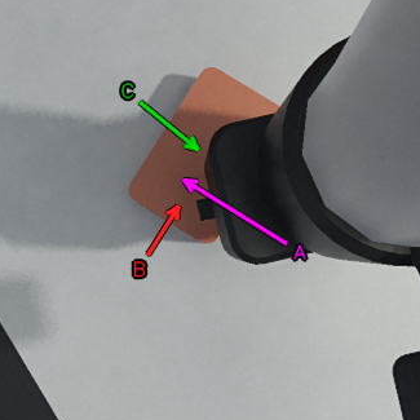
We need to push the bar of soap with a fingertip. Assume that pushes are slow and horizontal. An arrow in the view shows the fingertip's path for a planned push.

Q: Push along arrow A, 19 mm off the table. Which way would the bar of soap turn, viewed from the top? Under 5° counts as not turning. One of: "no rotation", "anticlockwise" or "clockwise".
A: clockwise

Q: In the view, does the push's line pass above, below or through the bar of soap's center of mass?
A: Below it

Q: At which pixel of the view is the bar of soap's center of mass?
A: (208, 157)

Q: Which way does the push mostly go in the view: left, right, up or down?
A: left

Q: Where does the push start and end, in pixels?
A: From (285, 243) to (184, 180)
